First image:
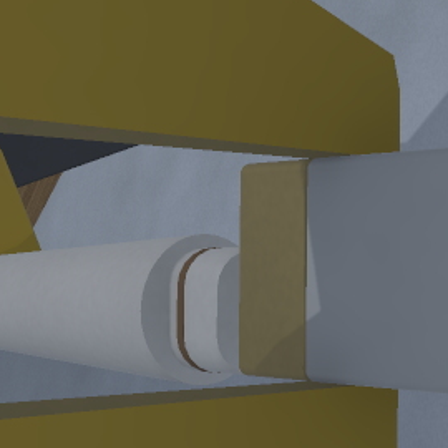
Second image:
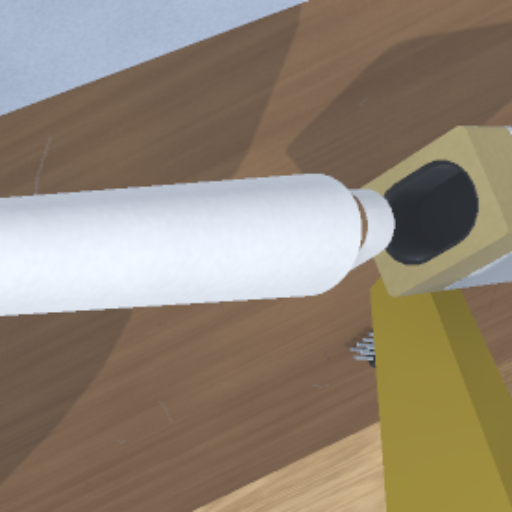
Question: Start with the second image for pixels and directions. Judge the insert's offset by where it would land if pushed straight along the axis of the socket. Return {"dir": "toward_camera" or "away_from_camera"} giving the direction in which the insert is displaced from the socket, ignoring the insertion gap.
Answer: {"dir": "away_from_camera"}
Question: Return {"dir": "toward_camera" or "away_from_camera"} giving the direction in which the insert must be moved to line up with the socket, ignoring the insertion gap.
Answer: {"dir": "toward_camera"}
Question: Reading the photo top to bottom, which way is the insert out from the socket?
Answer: Toward the bottom
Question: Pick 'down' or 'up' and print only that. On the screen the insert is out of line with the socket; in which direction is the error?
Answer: down
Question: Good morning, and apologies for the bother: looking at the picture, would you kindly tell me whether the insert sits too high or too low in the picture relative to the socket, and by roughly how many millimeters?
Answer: Too low, by 1 mm
